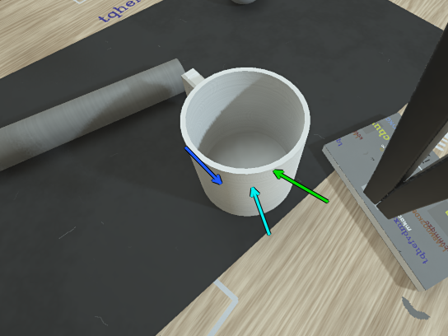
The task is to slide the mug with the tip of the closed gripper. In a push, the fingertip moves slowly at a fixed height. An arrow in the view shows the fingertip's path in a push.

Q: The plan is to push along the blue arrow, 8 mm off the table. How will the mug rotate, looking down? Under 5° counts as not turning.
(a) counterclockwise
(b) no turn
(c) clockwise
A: a
